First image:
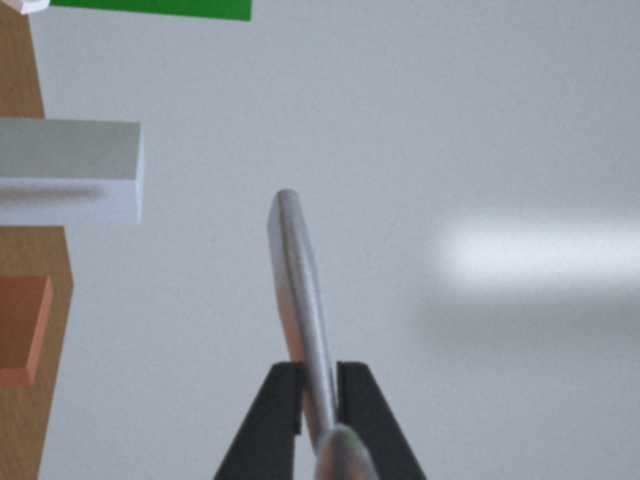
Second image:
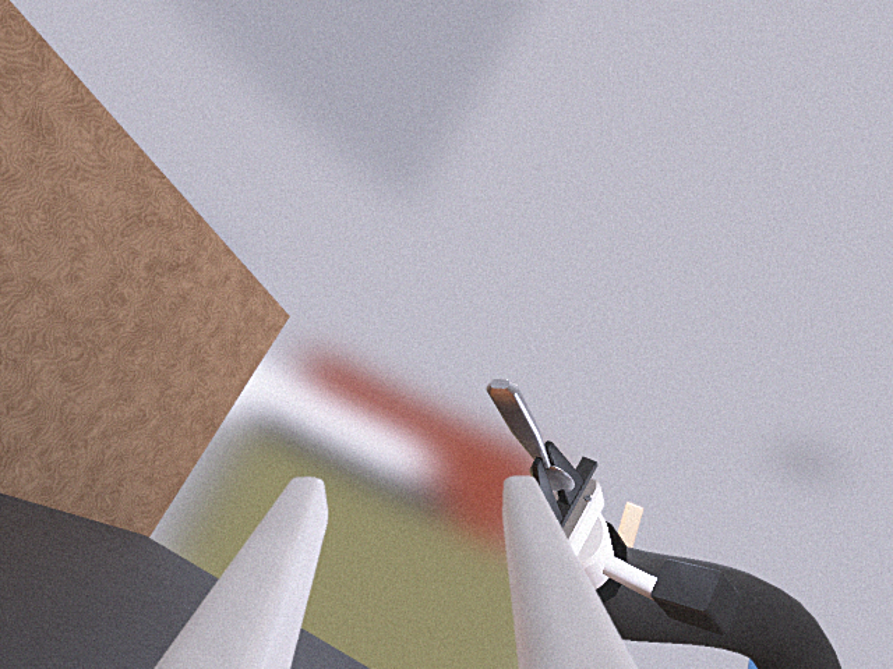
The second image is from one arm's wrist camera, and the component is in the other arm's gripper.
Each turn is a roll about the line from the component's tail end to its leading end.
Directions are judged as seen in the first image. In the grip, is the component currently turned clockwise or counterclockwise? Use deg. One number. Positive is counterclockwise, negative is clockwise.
-16
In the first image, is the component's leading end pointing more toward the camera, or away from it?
Away
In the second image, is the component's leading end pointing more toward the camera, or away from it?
Toward
